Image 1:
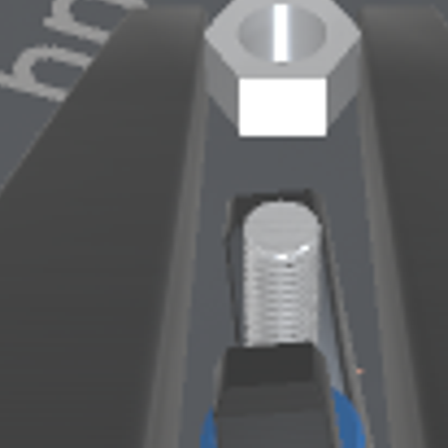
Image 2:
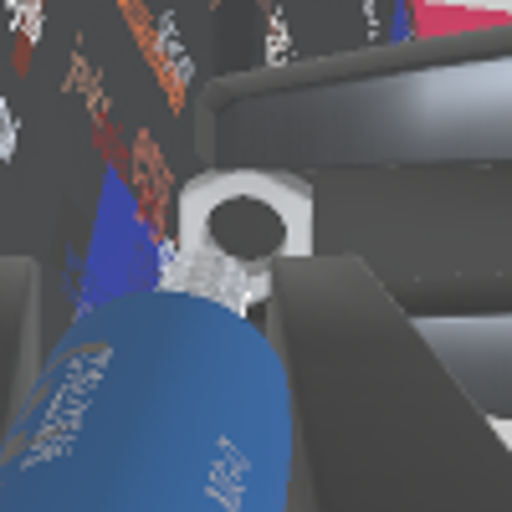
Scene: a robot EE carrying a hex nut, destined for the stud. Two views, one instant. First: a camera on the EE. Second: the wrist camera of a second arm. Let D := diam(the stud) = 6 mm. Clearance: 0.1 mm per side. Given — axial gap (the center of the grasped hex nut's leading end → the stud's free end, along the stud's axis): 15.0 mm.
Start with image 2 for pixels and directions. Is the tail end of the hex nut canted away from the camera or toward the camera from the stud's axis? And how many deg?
0 degrees
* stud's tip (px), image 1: (281, 226)
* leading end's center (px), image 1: (282, 90)
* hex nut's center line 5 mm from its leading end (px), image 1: (282, 34)
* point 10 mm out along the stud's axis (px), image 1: (280, 127)
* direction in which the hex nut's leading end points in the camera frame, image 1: [0.00, 0.85, 0.53]
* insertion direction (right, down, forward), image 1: [0.00, 0.85, 0.53]
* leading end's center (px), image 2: (244, 237)
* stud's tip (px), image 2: (204, 290)
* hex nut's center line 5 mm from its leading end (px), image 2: (248, 220)
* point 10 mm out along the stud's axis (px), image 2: (216, 251)
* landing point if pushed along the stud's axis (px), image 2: (229, 293)
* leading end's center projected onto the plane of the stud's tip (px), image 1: (283, 243)
